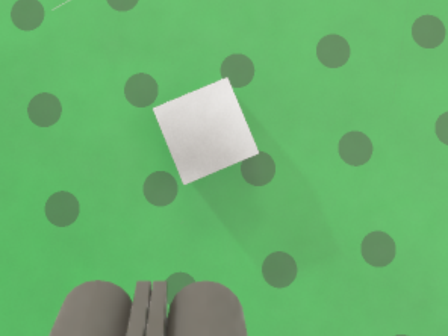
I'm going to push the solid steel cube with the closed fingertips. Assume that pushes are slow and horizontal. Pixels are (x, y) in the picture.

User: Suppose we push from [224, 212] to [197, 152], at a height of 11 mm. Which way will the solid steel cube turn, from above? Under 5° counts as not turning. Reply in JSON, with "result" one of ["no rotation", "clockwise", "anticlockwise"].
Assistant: {"result": "clockwise"}
